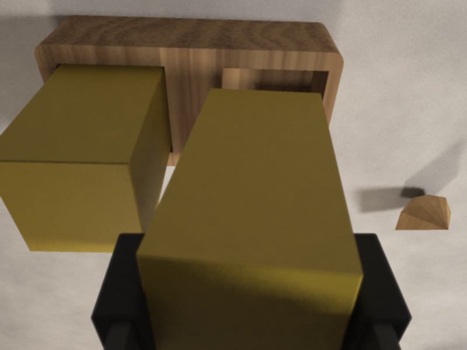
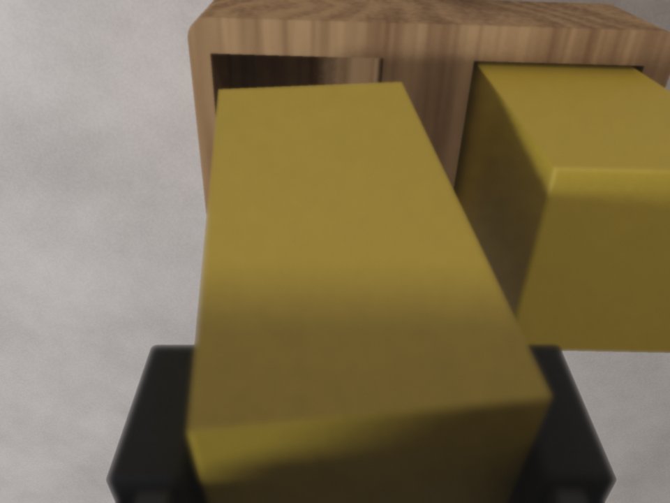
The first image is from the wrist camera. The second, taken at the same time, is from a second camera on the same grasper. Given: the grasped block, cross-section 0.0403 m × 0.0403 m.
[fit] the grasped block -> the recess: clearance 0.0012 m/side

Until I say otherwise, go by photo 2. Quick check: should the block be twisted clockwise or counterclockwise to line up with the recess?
clockwise

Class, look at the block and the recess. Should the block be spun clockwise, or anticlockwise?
clockwise

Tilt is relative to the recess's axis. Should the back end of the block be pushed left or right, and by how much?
Left, 7°

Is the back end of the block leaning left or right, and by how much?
Right, 7°

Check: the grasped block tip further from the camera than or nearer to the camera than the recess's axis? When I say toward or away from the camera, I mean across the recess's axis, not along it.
Nearer

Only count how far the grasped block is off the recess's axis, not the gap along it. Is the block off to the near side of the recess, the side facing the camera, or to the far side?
near

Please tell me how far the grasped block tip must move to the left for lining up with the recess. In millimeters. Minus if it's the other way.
+4

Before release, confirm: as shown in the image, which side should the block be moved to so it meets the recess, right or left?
Left

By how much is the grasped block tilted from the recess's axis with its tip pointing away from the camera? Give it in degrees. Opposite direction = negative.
-6

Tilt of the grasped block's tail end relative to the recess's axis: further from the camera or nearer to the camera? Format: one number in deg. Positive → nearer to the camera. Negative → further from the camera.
-6

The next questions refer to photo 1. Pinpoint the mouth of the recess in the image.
[270, 115]

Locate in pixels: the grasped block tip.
[262, 138]

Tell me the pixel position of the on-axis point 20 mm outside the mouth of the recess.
[274, 143]

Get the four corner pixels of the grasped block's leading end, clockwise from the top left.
[212, 88], [319, 93], [306, 182], [214, 175]

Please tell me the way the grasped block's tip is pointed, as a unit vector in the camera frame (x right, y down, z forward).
[0.11, -0.56, 0.82]

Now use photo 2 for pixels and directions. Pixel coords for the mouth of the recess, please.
[297, 137]

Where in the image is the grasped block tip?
[312, 163]

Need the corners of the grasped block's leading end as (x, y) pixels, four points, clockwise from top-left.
[220, 90], [398, 83], [387, 223], [238, 232]

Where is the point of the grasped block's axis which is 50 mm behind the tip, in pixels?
[336, 312]

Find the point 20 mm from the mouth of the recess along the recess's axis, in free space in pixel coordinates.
[293, 169]

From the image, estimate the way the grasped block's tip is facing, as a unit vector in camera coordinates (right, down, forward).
[-0.11, -0.64, 0.76]

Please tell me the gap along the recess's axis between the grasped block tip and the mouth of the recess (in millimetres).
17 mm

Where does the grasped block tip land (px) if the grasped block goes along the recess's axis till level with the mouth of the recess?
[314, 137]

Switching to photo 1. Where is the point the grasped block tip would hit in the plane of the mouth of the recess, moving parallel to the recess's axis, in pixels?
[260, 116]
